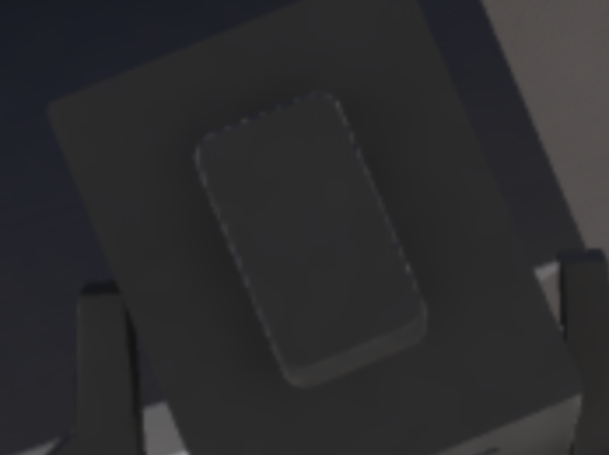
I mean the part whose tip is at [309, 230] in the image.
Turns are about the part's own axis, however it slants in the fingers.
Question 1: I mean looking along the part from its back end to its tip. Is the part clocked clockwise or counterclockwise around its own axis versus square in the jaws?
clockwise
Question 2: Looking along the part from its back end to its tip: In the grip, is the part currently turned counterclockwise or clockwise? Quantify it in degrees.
19.0° clockwise
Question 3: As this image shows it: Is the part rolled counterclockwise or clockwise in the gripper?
counterclockwise
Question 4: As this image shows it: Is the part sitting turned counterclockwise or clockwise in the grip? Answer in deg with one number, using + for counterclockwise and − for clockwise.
+19.0
